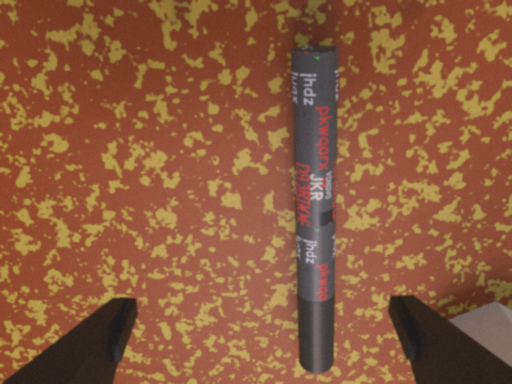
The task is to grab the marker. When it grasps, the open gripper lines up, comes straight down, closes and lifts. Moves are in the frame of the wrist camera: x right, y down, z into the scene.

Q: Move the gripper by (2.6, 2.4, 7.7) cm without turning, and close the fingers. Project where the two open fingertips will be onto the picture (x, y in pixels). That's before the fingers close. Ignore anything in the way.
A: (240, 315) and (394, 314)

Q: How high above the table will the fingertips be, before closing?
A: 0.8 cm

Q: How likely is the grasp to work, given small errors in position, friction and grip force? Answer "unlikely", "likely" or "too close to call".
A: too close to call
